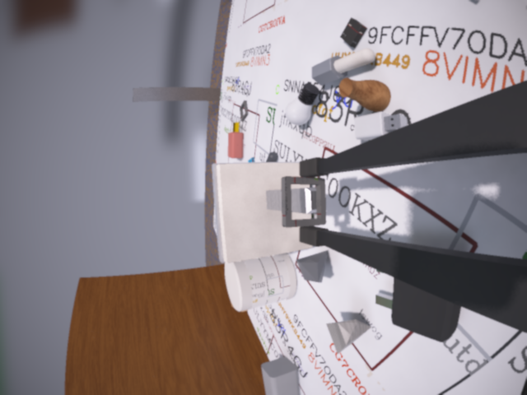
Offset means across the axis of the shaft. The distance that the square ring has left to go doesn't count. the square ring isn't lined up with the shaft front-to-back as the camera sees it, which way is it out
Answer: forward, toward the camera
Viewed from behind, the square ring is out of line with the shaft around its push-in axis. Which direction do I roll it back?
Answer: Counterclockwise
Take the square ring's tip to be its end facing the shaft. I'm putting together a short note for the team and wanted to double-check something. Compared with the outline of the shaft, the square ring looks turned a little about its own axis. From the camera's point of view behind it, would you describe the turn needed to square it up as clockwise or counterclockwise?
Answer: Counterclockwise
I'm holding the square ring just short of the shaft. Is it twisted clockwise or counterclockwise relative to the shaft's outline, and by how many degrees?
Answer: Clockwise, 4 degrees.
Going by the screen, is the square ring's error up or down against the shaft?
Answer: The error is down on the screen.
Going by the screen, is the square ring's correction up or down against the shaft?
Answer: The correction is up on the screen.
